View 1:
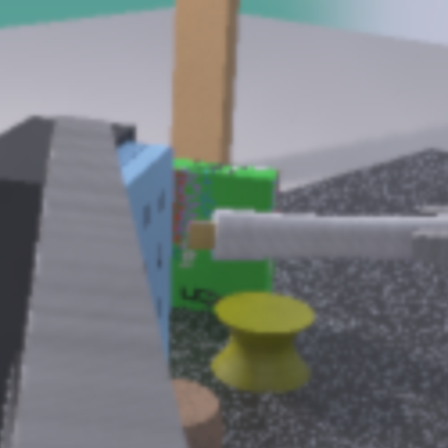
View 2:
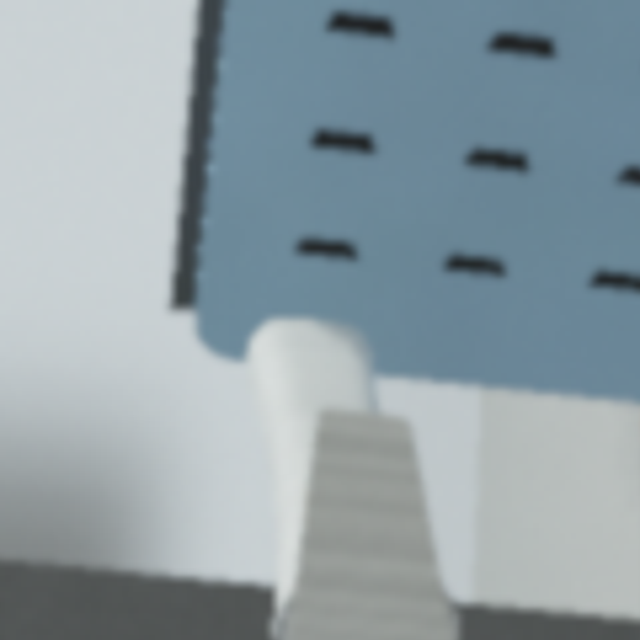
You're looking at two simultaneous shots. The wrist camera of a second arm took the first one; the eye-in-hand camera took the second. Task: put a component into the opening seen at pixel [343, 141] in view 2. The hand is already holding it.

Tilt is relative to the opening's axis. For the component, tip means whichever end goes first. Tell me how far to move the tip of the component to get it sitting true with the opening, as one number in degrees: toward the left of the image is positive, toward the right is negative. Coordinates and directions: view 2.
-4°
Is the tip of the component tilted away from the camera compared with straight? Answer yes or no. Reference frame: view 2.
yes
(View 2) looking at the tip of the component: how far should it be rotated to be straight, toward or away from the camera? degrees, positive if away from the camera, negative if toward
-21°
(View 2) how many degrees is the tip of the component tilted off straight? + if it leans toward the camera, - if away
-21°
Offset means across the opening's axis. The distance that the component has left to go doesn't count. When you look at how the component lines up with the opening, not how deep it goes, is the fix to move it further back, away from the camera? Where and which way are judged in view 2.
No
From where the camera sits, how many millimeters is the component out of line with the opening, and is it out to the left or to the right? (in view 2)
3.6 mm, to the left
